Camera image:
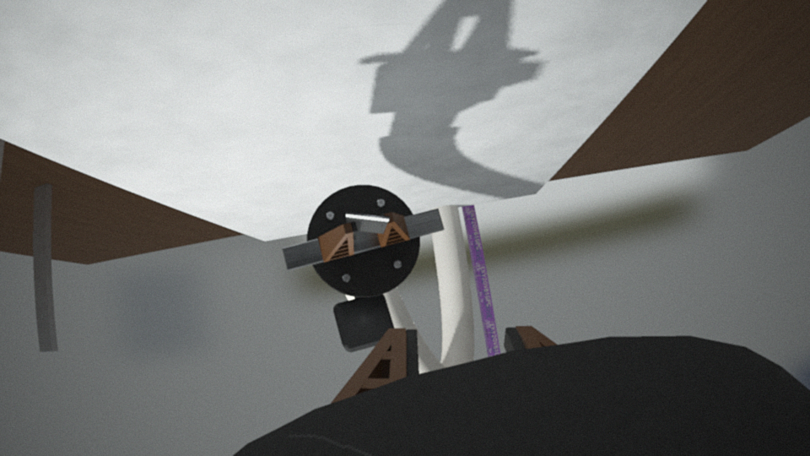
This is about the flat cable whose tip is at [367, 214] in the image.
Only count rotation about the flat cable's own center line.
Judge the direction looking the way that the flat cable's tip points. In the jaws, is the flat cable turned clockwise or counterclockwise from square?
counterclockwise
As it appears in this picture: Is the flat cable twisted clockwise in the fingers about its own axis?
yes
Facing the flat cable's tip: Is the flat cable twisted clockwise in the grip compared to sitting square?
yes
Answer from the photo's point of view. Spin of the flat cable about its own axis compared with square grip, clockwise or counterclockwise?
clockwise
